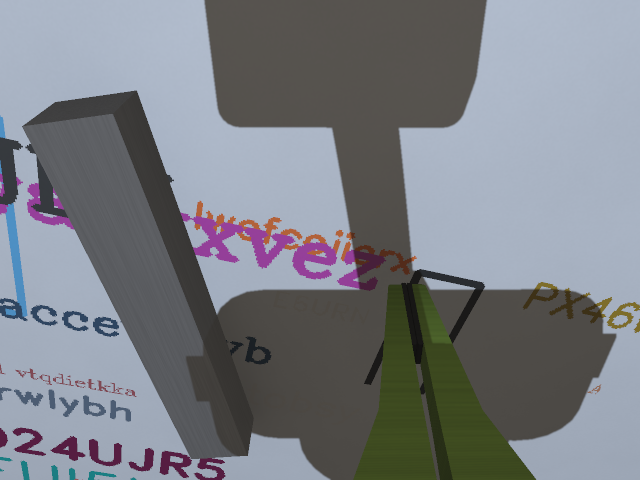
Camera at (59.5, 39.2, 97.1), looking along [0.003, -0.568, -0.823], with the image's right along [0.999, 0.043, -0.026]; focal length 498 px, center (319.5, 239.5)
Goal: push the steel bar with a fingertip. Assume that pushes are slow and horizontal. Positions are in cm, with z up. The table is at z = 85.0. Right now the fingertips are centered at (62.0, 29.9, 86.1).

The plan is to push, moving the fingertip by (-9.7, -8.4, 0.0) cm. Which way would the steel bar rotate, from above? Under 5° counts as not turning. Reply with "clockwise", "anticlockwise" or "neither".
clockwise

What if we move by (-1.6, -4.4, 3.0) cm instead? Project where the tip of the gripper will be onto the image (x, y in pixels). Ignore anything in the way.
(339, 471)

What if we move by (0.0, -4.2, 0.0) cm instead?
(387, 387)

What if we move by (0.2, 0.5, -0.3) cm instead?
(411, 274)
